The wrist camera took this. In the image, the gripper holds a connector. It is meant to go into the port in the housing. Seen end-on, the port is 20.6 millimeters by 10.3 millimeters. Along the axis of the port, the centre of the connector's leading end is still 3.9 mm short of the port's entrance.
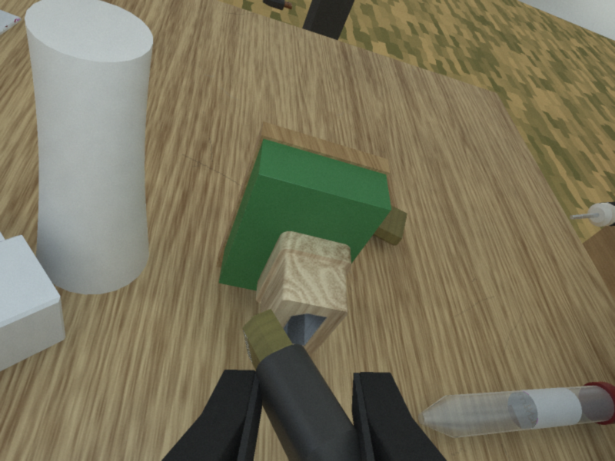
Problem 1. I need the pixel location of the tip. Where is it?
(259, 335)

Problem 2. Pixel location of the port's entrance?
(299, 329)

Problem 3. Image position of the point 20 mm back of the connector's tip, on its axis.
(287, 386)

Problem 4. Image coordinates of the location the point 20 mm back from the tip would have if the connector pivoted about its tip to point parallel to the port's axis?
(253, 400)

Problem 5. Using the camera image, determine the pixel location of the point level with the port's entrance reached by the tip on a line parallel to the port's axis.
(260, 323)

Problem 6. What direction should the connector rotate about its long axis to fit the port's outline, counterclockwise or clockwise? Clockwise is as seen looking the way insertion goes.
clockwise

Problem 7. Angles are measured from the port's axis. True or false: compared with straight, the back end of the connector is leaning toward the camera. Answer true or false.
true

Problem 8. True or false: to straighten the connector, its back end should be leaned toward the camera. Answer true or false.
false

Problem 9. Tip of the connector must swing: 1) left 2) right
2

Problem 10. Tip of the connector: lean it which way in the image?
Right

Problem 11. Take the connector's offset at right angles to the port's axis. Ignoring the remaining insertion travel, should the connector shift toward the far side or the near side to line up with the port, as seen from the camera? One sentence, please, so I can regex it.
It should shift toward the far side.

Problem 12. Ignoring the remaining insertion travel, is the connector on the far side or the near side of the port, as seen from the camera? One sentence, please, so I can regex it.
It is on the near side.

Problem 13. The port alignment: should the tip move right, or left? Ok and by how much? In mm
12.6 mm right
